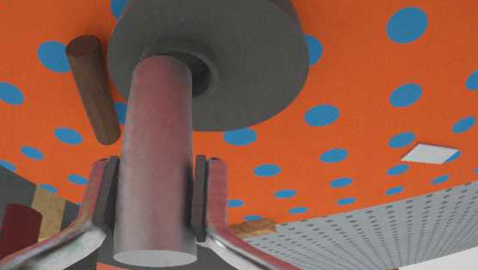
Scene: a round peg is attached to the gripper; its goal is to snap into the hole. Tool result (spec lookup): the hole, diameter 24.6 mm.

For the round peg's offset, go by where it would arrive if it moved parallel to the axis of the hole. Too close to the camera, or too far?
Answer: Too close.

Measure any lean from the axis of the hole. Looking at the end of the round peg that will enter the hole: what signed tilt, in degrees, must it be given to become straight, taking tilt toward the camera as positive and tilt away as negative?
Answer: 2.1°

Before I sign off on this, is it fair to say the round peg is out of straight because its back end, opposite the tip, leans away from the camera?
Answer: No

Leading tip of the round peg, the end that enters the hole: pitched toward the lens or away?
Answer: Away

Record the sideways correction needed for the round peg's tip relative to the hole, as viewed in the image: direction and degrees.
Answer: Right, 4.2°

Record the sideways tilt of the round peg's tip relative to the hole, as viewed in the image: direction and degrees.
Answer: Left, 4.2°

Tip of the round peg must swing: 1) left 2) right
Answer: 2

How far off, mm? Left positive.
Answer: 5.3 mm
